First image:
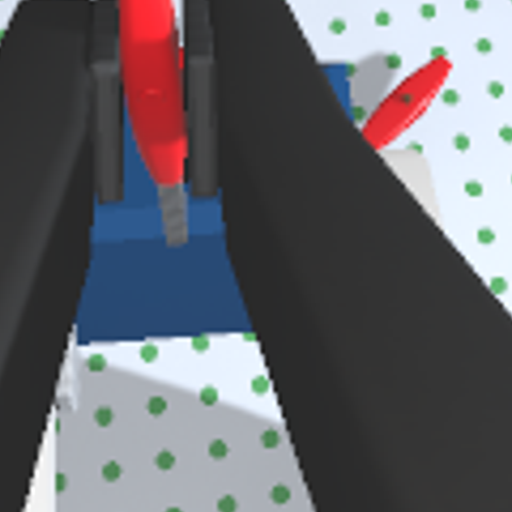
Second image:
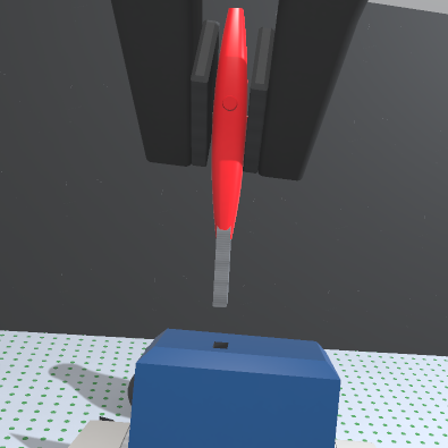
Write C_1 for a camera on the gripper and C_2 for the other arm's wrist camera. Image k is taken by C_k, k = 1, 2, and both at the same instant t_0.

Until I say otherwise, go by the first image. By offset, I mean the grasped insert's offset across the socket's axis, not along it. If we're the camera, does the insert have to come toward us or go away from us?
away from us
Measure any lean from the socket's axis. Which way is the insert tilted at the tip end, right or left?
Right
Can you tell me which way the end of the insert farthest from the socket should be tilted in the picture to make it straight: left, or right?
Right
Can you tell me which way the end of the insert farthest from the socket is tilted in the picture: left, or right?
Left
